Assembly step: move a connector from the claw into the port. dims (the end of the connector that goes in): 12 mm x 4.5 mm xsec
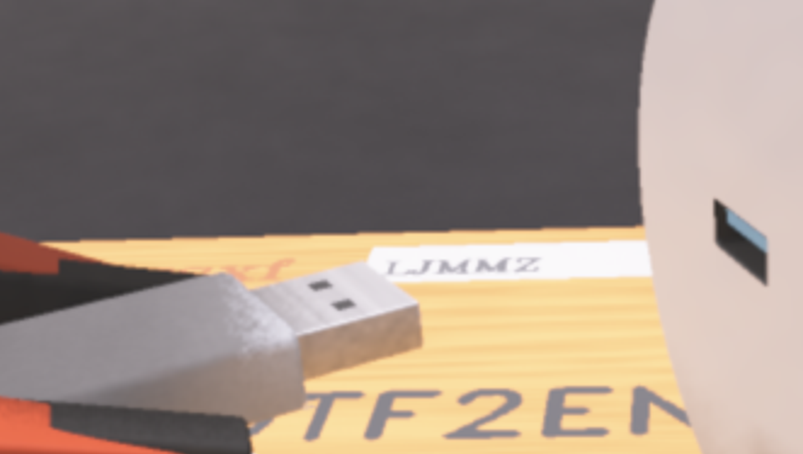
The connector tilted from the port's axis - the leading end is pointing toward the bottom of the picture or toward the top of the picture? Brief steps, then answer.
Leading end at (394, 302)
30 mm back along its center line: (56, 392)
If it were straight, that would be at (46, 365)
The difference has a component of 27.7 px toward the bottom of the picture
At about 12.11 px/mm, that's 27.7 / 12.11 = 2.3 mm
Its tail end leans asin(2.3 / 30) = 4° that way, so its leading end points toward the top of the picture
=> Up
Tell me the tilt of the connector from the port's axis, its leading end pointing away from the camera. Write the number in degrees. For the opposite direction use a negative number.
10
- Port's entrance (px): (740, 241)
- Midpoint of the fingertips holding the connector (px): (230, 390)
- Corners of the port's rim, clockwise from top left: (713, 196), (768, 238), (768, 288), (714, 244)
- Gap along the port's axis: 33.7 mm
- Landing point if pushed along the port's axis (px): (739, 240)
